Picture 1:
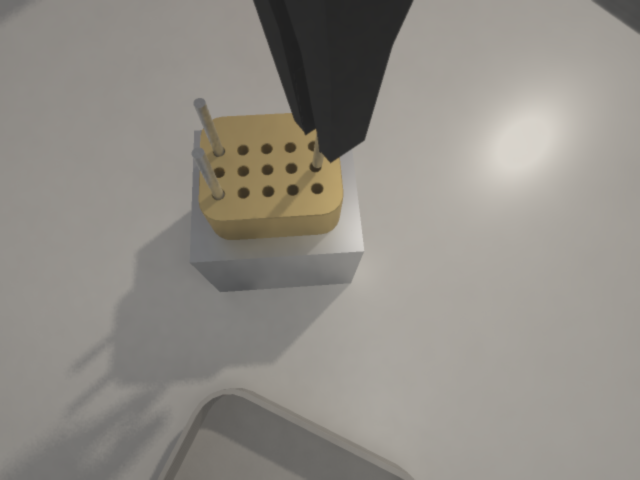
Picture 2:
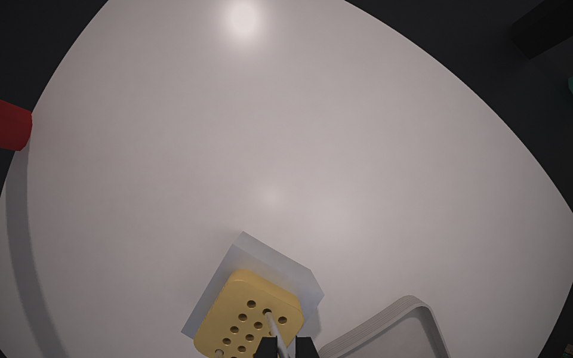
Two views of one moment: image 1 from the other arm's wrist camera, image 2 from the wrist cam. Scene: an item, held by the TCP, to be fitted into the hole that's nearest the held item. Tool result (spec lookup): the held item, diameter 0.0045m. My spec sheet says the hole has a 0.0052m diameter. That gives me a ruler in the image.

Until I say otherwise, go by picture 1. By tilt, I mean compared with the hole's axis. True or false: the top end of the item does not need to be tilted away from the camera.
False
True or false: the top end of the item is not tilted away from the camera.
True
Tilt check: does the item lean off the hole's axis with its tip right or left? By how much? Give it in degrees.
Left, 3 deg
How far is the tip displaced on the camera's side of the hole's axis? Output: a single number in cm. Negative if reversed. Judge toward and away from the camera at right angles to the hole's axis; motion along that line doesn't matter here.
0.05
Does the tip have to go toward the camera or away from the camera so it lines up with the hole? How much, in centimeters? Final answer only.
Away, 0.05 cm
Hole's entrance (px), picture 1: (315, 166)
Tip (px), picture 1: (317, 162)
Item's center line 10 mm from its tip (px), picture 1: (318, 154)
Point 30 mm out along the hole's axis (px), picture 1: (316, 126)
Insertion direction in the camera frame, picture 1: [-0.01, 0.34, 0.94]
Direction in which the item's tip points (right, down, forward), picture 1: [-0.06, 0.16, 0.99]
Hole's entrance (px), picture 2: (267, 312)
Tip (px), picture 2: (268, 315)
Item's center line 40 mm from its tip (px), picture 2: (284, 356)
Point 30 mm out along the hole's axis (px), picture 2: (266, 337)
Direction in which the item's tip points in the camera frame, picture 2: [-0.23, 0.00, 0.97]
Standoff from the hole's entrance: 0.42 cm
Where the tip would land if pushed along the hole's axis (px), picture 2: (268, 312)
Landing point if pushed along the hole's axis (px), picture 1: (317, 167)
